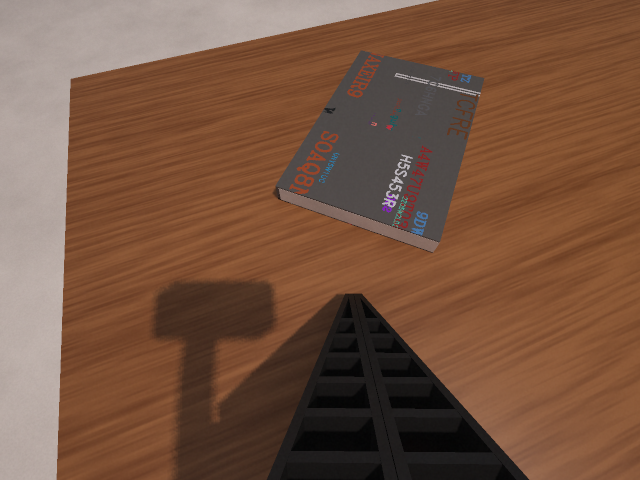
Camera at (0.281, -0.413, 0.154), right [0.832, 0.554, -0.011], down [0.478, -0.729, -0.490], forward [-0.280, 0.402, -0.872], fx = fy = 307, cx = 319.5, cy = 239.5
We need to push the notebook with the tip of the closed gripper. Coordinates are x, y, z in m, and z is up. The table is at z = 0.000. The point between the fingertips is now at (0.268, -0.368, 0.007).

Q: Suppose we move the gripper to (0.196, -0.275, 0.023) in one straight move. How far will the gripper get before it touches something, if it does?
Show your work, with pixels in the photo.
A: Path of the gripper's tip: (352, 306) to (332, 117)
Height above the table: 0.007 m to 0.023 m
After 0.055 m, a finger hits the notebook at (349, 210).
Answer: About 0.055 m
